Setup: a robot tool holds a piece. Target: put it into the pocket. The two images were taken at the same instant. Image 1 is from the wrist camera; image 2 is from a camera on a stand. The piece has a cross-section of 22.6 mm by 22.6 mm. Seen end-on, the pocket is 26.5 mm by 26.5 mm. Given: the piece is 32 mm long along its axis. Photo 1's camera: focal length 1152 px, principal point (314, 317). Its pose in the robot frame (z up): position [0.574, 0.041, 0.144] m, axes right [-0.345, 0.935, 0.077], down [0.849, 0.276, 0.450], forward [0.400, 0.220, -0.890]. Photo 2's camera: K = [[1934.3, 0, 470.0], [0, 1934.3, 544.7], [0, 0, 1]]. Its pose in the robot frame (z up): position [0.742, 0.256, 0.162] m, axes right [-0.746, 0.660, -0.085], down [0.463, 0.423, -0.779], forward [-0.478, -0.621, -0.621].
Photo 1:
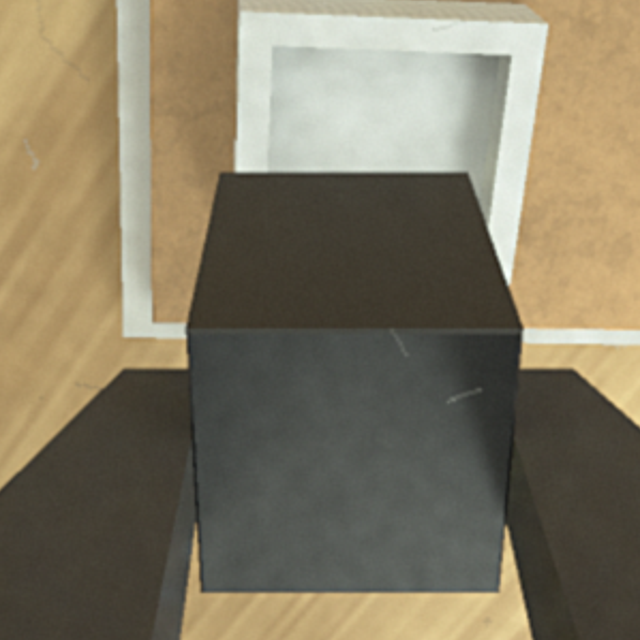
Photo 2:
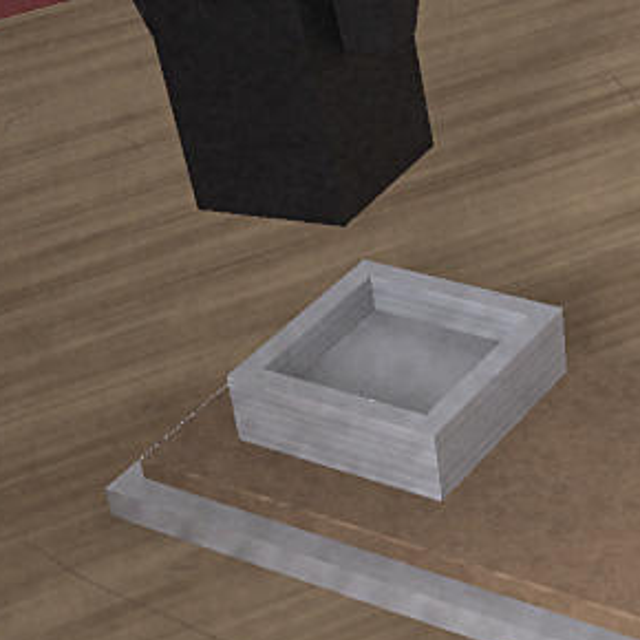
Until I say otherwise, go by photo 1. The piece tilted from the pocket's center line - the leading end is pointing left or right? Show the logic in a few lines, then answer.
Leading end at (342, 282)
30 mm back along its center line: (351, 457)
If it were straight, that would be at (383, 457)
The difference has a component of 29.9 px left
At about 13.77 px/mm, that's 29.9 / 13.77 = 2.2 mm
Its rear end leans asin(2.2 / 30) = 4° that way, so its leading end points right
Answer: Right

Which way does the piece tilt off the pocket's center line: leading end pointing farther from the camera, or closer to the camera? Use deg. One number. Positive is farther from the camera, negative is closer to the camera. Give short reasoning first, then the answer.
Leading end at (342, 282)
30 mm back along its center line: (351, 457)
If it were straight, that would be at (383, 457)
The difference has a component of 8.5 px closer to the camera
At about 11.46 px/mm, that's 8.5 / 11.46 = 0.7 mm
Its rear end leans asin(0.7 / 30) = 1° that way, so its leading end points farther from the camera
Answer: +1

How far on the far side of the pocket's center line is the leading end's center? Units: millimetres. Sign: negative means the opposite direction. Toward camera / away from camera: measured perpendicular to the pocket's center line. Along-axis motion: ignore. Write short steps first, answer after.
Photo 1: leading end at (342, 282), pocket at (383, 165)
Photo 2: leading end at (317, 178), pocket at (396, 341)
Let g be the gap along the axis, d the offset away from photo 1's camera, and s the offset to the right in photo 1
s ≈ -7.7 mm
In photo 1 it looks 8.9 mm out along the axis: 0.36 g + 0.93 d + 0.08 s = 8.9
In photo 2 it looks 22.2 mm out along the axis: 0.85 g - 0.51 d - 0.15 s = 22.2
Solving: g = 25.1 mm, d = 0.5 mm
Answer: +0.5

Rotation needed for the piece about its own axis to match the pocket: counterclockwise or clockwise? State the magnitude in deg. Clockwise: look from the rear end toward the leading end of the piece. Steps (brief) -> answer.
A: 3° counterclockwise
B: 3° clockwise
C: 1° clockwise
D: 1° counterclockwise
Across its leading end, its midline runs from (224, 282) to (460, 282)
Matched to the pocket, that would run from (224, 276) to (460, 288)
So it's rolled about 3° counterclockwise
Answer: B
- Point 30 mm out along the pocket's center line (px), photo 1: (426, 274)
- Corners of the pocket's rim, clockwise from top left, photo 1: (272, 45), (512, 55), (482, 272), (263, 268)
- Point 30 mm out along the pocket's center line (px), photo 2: (371, 143)
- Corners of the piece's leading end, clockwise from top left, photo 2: (198, 210), (291, 134), (434, 147), (345, 228)
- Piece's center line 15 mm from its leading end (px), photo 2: (293, 70)
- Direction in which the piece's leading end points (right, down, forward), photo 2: [0.15, 0.80, 0.59]
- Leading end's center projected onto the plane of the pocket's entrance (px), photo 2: (341, 342)
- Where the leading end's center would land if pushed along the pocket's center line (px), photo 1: (320, 190)

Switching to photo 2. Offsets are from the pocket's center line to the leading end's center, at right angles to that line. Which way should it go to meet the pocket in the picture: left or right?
Right

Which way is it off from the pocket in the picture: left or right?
Left
